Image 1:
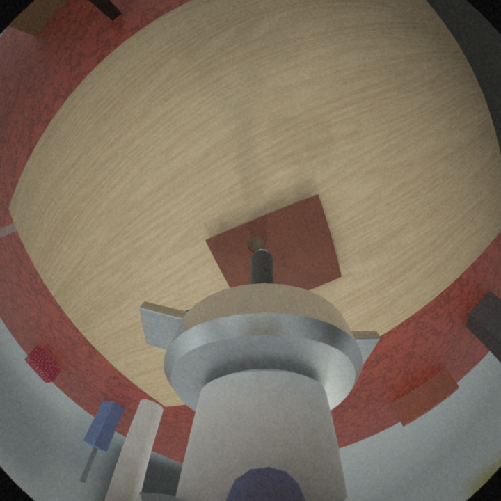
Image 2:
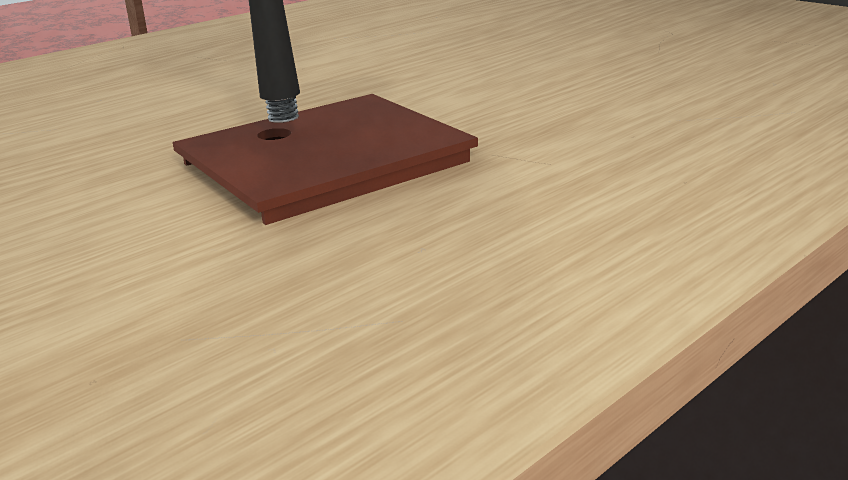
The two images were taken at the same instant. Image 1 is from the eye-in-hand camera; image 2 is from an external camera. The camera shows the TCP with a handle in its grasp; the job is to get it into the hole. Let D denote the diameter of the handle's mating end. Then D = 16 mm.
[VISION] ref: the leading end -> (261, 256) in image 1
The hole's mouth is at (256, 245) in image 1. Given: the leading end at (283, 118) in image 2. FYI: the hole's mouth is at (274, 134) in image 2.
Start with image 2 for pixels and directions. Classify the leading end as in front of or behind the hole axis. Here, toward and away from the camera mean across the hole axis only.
In front
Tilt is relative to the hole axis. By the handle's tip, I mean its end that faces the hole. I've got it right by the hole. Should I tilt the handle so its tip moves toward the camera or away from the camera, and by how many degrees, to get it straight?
Tip away from the camera, 2°
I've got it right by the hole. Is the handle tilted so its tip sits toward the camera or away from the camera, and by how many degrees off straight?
Tip toward the camera, 2°
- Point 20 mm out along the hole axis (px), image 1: (256, 252)
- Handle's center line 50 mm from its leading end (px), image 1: (262, 279)
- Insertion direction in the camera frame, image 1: [0.01, -0.34, 0.94]
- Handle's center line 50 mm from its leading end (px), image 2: (268, 18)
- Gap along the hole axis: 10 mm
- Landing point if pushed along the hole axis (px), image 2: (285, 138)
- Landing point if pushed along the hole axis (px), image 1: (261, 252)
